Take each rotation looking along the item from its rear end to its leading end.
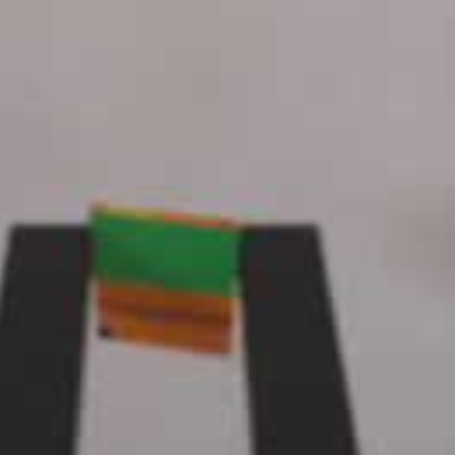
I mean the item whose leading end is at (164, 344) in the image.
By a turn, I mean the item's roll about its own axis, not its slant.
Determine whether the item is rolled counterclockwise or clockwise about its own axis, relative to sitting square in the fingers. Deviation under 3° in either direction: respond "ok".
Clockwise
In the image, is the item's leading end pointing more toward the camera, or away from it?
Away
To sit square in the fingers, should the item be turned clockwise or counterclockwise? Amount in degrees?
Counterclockwise, 10°
